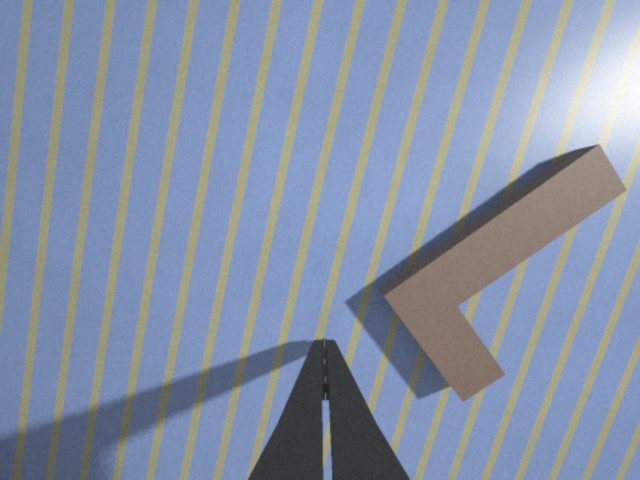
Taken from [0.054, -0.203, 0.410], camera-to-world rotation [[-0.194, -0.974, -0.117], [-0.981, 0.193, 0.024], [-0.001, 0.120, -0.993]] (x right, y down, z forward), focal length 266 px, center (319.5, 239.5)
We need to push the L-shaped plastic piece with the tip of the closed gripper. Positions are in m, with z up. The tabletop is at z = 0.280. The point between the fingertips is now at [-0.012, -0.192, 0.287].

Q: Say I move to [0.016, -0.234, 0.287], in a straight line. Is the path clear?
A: No.

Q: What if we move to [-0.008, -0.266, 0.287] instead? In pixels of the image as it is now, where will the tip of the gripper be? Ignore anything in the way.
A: [472, 310]
